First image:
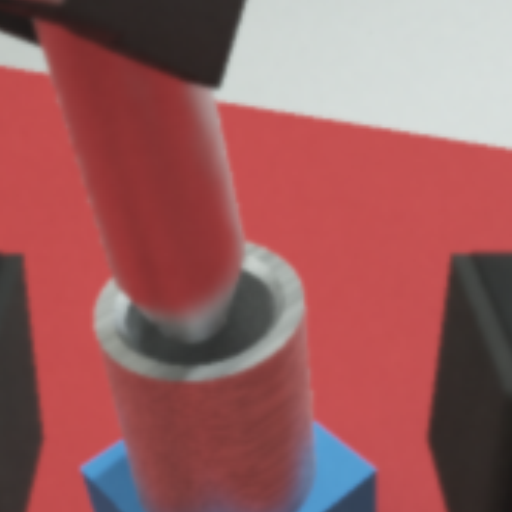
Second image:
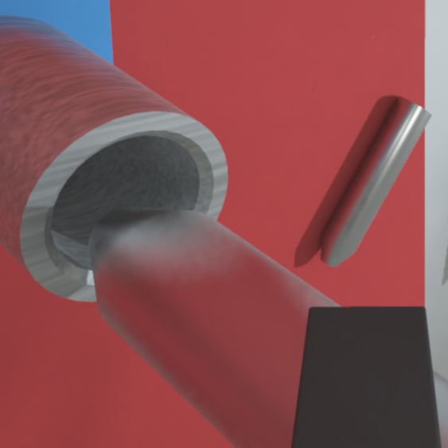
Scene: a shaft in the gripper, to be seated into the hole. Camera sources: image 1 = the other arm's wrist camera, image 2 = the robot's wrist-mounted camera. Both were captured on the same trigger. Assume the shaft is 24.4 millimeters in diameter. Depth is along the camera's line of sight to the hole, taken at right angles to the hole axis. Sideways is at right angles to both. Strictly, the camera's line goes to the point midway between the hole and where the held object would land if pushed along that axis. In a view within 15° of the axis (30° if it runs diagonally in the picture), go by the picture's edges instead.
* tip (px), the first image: [194, 321]
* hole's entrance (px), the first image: [198, 304]
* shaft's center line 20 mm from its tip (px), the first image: [172, 234]
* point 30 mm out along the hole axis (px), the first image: [177, 174]
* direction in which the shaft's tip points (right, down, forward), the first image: [0.18, 0.78, 0.59]
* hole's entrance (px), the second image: [139, 210]
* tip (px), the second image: [122, 236]
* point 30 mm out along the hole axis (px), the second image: [243, 296]
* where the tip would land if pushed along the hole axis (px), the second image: [120, 234]
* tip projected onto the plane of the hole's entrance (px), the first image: [194, 324]
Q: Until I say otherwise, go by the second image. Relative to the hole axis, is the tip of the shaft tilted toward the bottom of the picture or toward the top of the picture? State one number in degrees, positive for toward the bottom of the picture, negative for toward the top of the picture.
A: 2
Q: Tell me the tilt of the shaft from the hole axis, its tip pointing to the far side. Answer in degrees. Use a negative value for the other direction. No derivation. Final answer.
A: 5
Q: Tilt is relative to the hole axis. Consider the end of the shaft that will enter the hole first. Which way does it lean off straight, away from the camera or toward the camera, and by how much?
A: Away from the camera, 5°
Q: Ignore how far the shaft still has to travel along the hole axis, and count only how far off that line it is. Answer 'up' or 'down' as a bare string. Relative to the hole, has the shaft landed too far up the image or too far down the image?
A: down
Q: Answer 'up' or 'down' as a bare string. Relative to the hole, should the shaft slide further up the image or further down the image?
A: up
